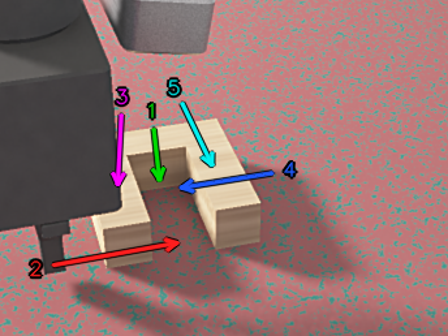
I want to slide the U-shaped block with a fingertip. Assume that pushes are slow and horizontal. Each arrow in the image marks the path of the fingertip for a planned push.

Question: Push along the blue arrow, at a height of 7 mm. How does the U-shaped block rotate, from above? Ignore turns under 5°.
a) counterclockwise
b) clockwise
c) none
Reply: c
